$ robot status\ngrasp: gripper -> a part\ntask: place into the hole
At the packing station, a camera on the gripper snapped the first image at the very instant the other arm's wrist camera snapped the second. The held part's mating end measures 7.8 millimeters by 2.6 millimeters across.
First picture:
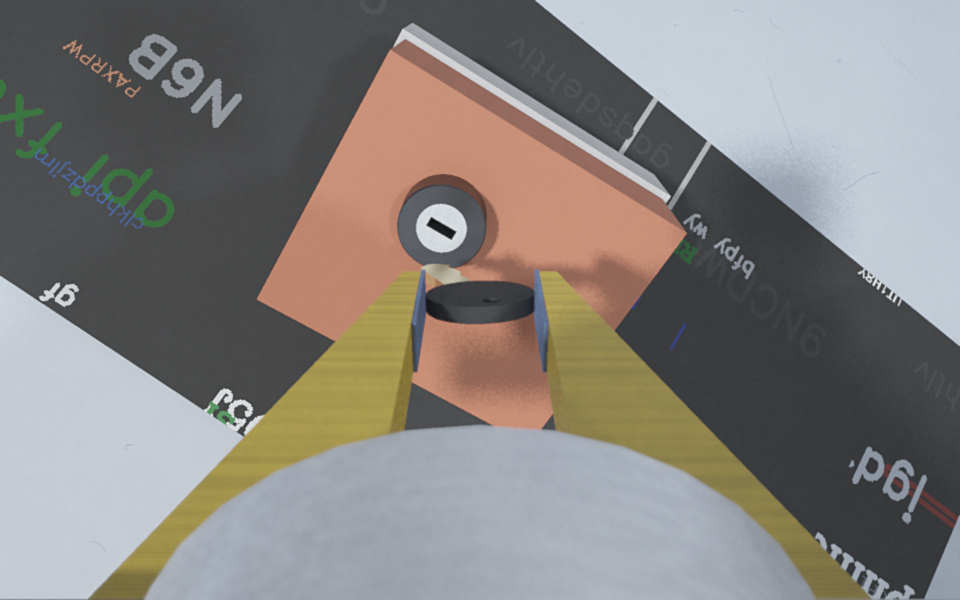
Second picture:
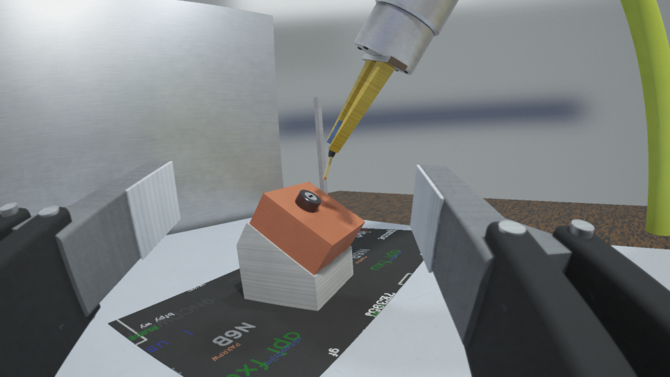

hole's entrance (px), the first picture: [441, 228]
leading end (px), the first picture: [432, 269]
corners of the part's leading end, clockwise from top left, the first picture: [427, 264], [436, 263], [436, 273], [428, 274]
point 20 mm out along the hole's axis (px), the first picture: [436, 252]
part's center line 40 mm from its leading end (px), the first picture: [489, 307]
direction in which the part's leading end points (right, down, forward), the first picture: [-0.35, -0.23, 0.91]
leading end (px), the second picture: [324, 179]
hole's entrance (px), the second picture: [310, 196]
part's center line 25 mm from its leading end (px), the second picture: [331, 155]
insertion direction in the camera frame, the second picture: [-0.47, 0.82, 0.32]
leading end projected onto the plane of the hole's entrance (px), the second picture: [314, 198]
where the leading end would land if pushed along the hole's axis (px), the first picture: [438, 241]

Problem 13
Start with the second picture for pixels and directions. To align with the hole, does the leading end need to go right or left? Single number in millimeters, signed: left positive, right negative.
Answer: 3.8

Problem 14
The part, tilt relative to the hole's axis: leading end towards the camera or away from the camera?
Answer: towards

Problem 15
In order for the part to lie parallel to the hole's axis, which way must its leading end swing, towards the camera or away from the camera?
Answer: away

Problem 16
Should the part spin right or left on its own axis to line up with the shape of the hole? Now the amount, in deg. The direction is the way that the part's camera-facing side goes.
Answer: left, 31 deg

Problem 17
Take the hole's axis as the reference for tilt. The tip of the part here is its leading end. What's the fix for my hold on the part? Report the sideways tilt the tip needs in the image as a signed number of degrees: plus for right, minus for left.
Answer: -13°

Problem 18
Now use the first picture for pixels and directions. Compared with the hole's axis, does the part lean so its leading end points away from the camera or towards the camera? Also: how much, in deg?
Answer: away, 13 deg

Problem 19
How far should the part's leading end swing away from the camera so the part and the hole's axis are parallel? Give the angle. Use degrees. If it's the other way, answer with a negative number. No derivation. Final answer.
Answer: -13
